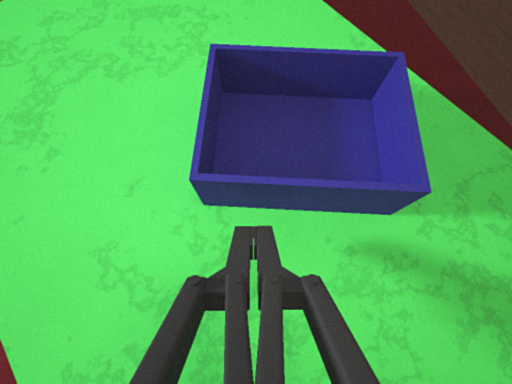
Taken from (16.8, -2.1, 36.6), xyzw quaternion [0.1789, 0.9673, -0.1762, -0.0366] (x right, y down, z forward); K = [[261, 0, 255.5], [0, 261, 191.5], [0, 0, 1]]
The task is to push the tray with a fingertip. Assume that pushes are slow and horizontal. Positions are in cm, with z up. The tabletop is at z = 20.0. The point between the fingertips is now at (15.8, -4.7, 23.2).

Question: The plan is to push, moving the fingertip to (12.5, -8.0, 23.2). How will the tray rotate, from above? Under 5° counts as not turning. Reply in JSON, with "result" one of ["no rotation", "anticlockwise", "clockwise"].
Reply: {"result": "no rotation"}

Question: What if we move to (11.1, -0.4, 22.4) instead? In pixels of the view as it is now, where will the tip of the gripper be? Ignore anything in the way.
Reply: (367, 280)

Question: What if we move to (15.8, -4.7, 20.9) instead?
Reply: (253, 240)

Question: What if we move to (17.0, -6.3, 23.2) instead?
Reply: (222, 212)

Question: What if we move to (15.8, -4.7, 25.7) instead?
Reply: (253, 220)

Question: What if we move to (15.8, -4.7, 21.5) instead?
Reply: (253, 239)
